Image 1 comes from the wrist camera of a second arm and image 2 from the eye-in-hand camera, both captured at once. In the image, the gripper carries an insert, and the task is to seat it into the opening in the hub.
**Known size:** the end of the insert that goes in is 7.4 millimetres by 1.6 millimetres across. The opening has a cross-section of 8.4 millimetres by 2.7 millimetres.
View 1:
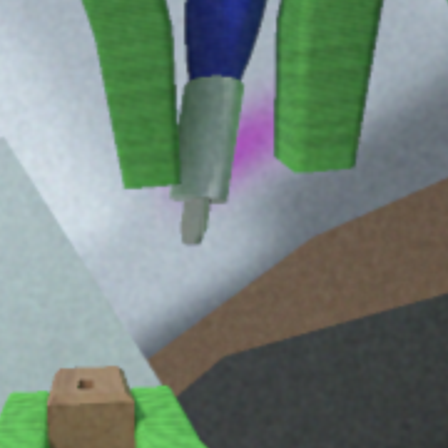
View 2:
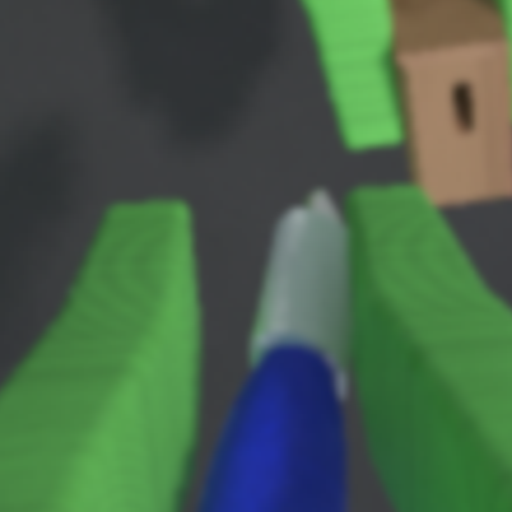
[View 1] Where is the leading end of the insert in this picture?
(191, 244)
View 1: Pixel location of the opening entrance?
(85, 384)
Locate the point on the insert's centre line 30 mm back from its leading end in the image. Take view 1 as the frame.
(220, 36)
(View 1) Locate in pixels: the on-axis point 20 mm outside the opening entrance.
(80, 266)
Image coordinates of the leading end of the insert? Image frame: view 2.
(326, 205)
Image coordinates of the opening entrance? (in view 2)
(463, 108)
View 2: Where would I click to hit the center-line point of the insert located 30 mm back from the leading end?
(287, 434)
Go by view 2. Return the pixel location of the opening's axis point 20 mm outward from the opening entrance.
(486, 212)
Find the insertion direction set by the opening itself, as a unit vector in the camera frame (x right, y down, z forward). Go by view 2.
[-0.02, -0.64, 0.76]
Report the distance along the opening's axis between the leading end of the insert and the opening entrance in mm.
23.0 mm
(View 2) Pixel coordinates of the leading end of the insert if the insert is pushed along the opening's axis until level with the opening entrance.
(320, 83)
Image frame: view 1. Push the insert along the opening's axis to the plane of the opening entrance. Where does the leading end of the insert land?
(191, 388)
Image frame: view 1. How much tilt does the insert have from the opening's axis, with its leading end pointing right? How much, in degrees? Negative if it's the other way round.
-8.7
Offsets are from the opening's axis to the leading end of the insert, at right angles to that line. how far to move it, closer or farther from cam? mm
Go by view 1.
farther, 5.4 mm
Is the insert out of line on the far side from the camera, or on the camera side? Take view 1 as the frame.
On the camera side, 5.4 mm.
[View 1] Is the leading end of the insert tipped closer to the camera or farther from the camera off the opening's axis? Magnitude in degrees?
Closer, 1.3°
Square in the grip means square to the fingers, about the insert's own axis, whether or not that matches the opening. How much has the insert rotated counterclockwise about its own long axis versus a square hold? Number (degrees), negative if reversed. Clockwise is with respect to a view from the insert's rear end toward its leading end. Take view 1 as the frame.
+23.8
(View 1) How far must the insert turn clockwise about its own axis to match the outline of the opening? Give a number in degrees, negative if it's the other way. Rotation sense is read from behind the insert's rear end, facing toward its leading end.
+15.9
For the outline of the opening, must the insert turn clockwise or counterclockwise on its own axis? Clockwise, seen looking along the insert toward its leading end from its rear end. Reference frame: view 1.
Clockwise
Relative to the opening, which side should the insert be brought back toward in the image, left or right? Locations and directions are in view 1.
Left
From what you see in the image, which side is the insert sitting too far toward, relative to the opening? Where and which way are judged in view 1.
The right
